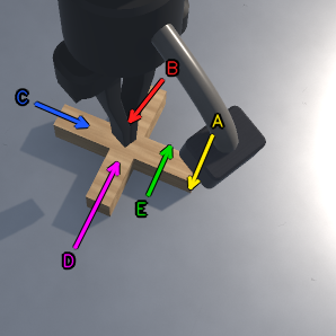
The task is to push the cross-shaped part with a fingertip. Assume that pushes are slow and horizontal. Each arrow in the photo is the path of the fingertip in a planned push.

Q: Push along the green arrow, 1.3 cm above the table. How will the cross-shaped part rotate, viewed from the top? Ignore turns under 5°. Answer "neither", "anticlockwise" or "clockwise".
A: anticlockwise
